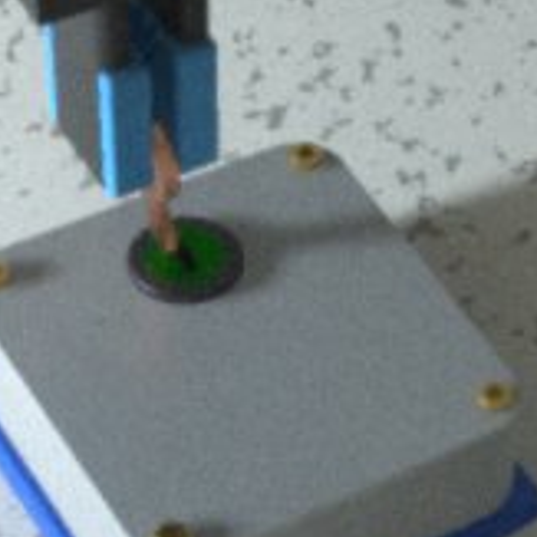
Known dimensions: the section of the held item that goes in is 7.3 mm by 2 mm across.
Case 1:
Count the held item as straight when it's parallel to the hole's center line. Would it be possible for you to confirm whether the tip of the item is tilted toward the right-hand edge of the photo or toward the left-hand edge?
It is tilted toward the right-hand edge.
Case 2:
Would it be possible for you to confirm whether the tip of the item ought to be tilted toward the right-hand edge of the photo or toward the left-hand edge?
It ought to be tilted toward the left-hand edge.
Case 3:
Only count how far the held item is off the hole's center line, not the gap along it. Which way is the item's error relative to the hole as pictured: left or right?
Left
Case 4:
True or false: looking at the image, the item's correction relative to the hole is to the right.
True
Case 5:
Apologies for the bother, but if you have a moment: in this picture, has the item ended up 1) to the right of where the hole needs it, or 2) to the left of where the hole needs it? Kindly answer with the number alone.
2
